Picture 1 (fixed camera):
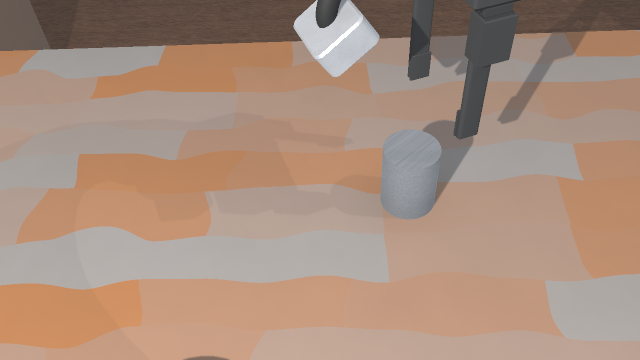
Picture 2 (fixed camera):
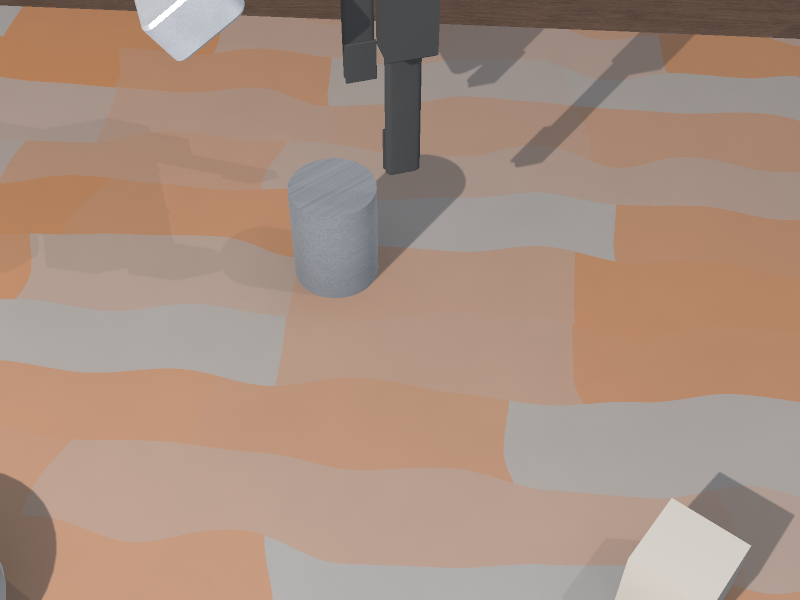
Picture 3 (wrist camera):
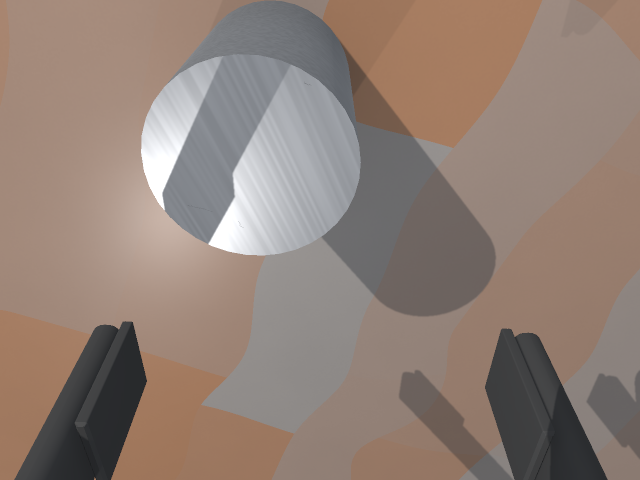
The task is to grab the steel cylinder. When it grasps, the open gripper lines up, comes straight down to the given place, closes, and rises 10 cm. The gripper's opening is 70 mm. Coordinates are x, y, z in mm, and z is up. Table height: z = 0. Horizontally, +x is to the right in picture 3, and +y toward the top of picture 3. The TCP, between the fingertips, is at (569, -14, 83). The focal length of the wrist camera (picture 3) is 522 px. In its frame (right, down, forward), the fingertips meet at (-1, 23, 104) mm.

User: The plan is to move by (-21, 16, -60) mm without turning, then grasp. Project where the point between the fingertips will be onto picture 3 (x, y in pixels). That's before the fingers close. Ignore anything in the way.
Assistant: (244, 155)

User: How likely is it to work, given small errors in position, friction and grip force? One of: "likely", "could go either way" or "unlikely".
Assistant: could go either way

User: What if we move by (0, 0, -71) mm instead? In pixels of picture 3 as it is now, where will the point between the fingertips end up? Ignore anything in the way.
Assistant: (319, 187)

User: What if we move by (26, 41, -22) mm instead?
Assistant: (453, 119)
